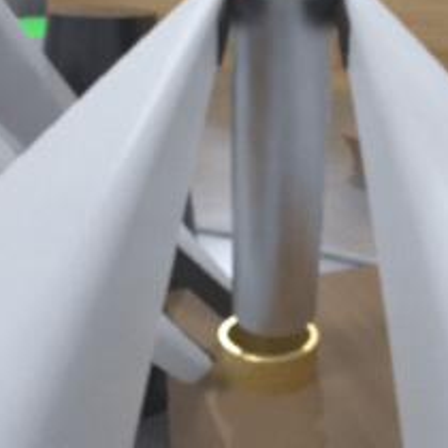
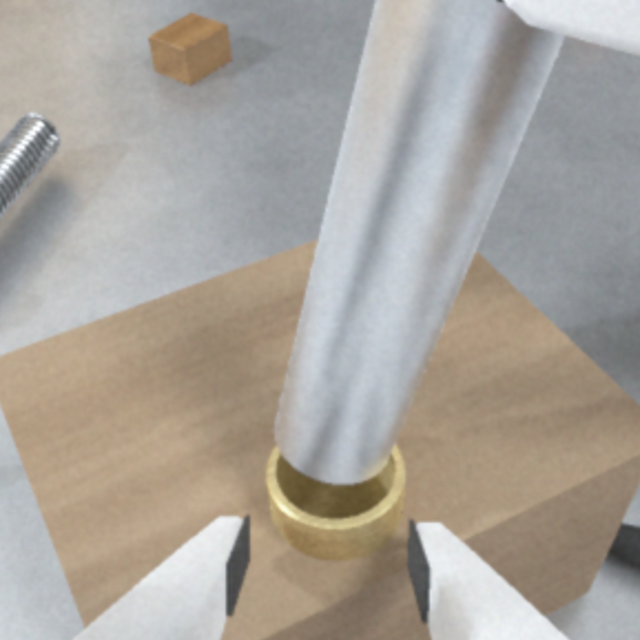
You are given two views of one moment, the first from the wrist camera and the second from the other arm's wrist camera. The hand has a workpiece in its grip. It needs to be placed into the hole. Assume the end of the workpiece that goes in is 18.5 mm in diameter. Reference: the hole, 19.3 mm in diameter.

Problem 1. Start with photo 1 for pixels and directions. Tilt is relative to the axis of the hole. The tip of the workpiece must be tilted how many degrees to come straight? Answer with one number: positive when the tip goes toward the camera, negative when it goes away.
+14°
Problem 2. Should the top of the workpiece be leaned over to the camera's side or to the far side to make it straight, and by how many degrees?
To the far side, 14 degrees.
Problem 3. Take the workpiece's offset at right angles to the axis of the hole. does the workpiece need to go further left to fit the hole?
yes
